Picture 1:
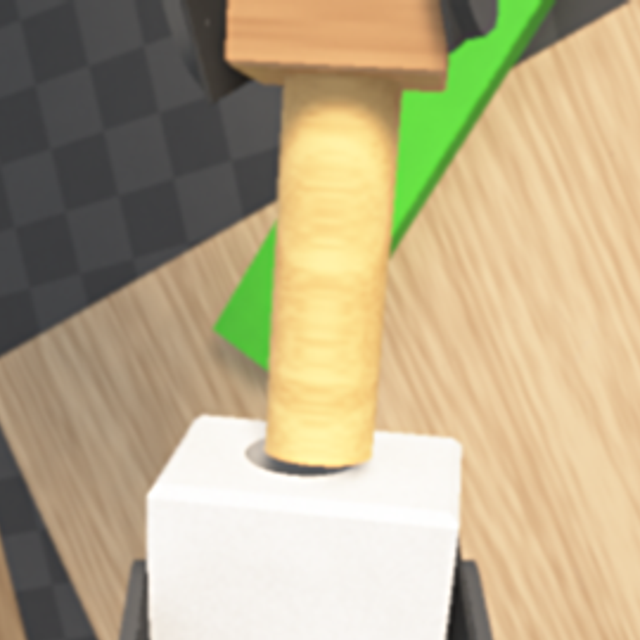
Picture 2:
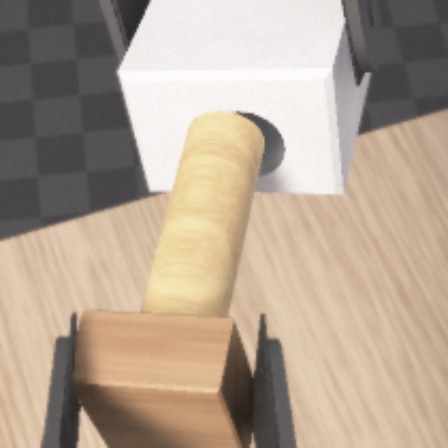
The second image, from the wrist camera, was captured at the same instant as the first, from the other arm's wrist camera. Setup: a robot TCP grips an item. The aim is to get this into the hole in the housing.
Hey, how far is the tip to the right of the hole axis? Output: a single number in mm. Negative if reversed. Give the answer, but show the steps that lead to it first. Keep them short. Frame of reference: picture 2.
Tip at (225,138), hole at (244,145)
Gap along the axis ≈ 1.7 mm
Pushed straight in, it lands at (227,133)
Its miss has a component of 19.6 px left
Scale that way ≈ 5.37 px/mm
Offset = 19.6 / 5.37 = 3.6 mm
So: -3.6
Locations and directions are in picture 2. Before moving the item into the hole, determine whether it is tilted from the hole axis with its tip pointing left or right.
left
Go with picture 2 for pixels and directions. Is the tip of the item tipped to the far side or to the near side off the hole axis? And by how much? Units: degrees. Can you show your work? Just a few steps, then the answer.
Tip at (225,138)
50 mm back along its center line: (170,372)
If it were straight, that would be at (156,342)
The difference has a component of 27.9 px to the far side
At about 3.77 px/mm, that's 27.9 / 3.77 = 7.4 mm
Its back end leans asin(7.4 / 50) = 9° that way, so its tip points to the near side
So: 9° to the near side
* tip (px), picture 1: (318,452)
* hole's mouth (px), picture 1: (300,454)
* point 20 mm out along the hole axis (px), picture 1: (308,310)
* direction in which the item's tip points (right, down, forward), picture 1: [-0.06, 0.95, 0.31]
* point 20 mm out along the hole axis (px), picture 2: (220,218)
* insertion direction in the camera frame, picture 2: [0.25, -0.76, 0.60]
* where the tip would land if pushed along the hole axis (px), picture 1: (318,464)
